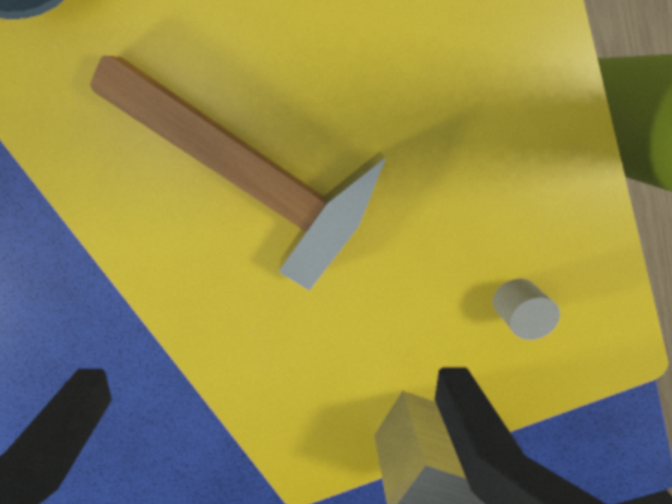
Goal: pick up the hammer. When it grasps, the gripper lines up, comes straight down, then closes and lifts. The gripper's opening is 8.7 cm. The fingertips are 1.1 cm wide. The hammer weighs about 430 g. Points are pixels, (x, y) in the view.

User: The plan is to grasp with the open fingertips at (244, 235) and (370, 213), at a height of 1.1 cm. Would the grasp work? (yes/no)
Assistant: yes
